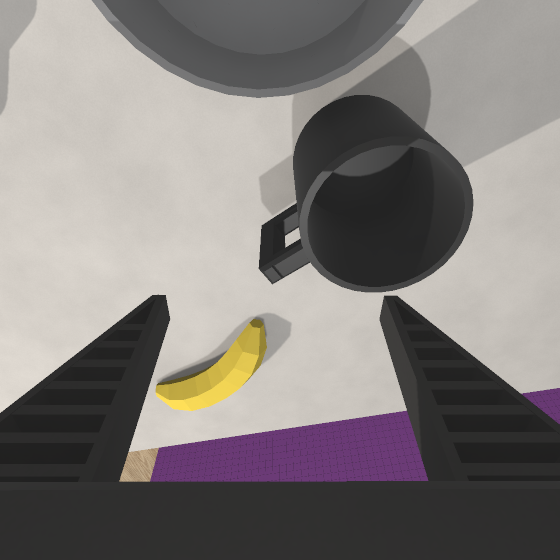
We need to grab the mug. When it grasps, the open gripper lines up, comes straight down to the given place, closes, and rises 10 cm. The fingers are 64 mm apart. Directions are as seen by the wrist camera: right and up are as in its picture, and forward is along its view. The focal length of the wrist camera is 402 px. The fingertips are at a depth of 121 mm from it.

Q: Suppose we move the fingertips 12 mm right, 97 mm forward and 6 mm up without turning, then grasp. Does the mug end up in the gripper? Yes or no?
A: No
